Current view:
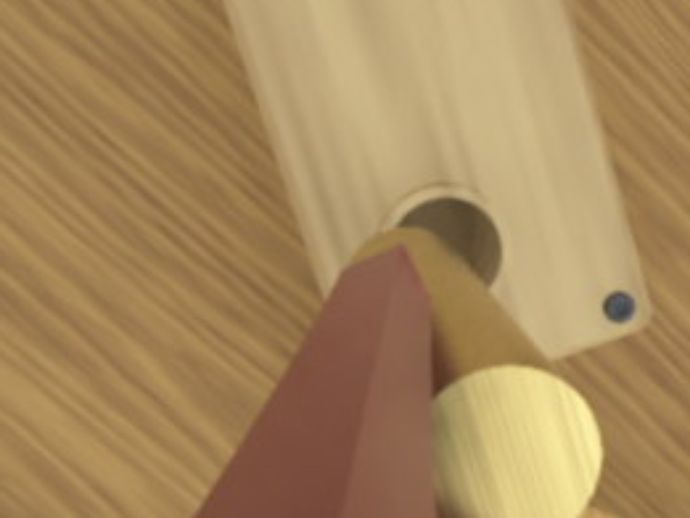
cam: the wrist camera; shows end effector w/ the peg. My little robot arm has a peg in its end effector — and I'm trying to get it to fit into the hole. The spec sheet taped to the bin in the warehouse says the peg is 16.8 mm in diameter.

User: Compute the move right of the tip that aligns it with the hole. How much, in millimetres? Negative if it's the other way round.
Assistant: 8.2
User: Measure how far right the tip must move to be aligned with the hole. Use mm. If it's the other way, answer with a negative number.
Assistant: 8.2
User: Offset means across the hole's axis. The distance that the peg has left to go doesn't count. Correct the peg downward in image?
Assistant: No
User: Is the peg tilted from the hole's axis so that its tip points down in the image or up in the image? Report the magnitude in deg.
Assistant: 0°
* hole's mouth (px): [445, 254]
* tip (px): [405, 288]
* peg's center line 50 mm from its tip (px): [475, 411]
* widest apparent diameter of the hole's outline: 116 px
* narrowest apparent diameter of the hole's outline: 111 px
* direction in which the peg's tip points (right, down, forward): [-0.20, -0.19, 0.96]
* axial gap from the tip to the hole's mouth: 17.1 mm
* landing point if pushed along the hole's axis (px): [390, 261]
